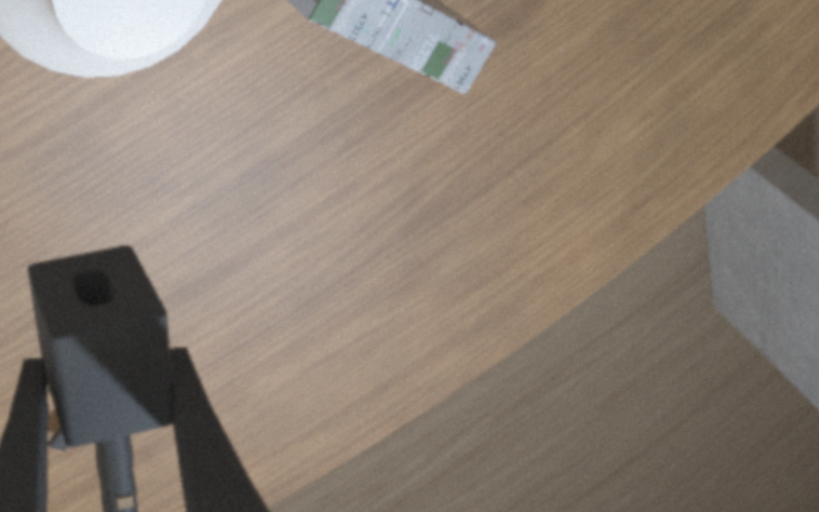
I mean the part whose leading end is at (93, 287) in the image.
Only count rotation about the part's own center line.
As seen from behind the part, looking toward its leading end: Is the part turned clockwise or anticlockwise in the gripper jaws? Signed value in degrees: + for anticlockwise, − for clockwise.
-11
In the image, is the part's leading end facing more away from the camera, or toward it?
toward
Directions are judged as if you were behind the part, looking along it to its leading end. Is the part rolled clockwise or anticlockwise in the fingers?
clockwise
